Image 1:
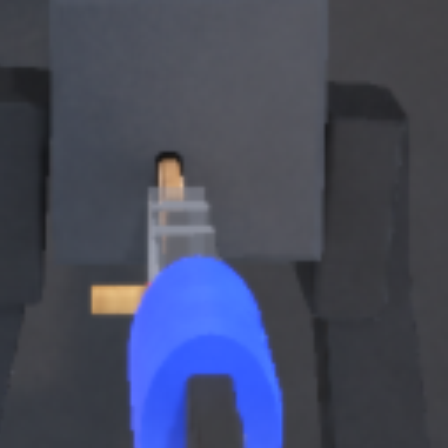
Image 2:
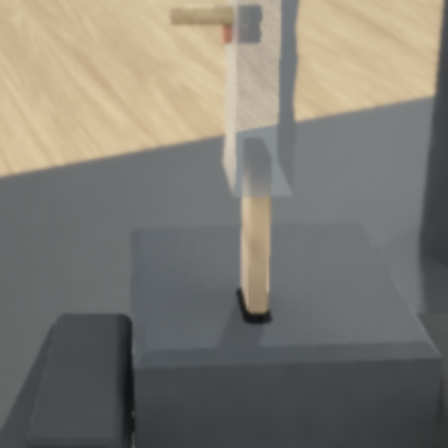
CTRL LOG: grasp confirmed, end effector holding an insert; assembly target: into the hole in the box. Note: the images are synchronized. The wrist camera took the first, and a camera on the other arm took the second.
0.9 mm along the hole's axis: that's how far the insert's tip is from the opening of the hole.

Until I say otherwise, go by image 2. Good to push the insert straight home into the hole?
Yes. It's lined up and straight, so slide it straight in.
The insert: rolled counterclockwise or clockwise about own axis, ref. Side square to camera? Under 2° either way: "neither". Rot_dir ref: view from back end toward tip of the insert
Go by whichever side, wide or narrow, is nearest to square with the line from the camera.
counterclockwise
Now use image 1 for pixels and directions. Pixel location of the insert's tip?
(169,190)
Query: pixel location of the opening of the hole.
(168,187)
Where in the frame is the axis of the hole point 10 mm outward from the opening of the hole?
(174,220)
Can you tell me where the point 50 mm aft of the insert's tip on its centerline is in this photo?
(204,408)
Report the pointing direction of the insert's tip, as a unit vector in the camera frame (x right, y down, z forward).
[-0.01, -0.27, 0.96]
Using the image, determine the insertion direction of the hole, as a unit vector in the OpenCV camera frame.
[-0.01, -0.27, 0.96]
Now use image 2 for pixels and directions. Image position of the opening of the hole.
(253,305)
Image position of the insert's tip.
(253,296)
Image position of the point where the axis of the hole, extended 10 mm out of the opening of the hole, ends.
(255,213)
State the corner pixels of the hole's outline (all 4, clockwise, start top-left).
(234,287), (262,286), (273,323), (243,324)
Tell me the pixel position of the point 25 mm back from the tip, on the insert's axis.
(259,54)
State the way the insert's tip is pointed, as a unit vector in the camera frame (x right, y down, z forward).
[0.00, 0.96, 0.29]
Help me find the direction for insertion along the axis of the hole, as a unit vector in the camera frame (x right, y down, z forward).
[0.00, 0.96, 0.29]
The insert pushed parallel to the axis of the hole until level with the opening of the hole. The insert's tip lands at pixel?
(253,305)
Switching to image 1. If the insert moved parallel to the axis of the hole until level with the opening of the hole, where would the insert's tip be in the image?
(168,187)
